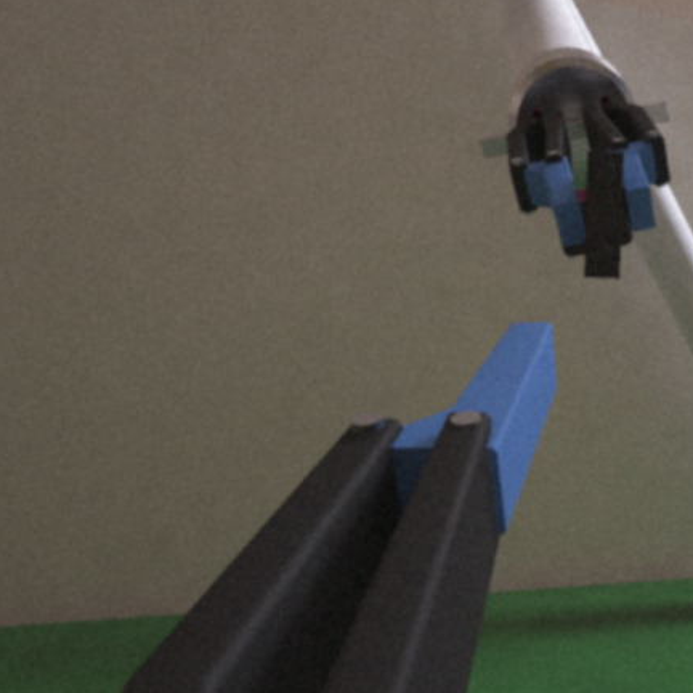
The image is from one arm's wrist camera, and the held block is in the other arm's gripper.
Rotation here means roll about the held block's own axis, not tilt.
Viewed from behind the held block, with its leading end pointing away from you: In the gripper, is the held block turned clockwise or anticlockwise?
anticlockwise
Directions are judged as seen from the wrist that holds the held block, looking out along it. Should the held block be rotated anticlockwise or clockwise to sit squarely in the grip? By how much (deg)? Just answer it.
clockwise, 14 degrees
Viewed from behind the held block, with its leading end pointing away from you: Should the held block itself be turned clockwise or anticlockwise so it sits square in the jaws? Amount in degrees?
clockwise, 14 degrees
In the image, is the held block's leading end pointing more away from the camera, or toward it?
toward
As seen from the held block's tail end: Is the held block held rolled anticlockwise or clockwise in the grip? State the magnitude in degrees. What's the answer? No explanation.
anticlockwise, 14 degrees
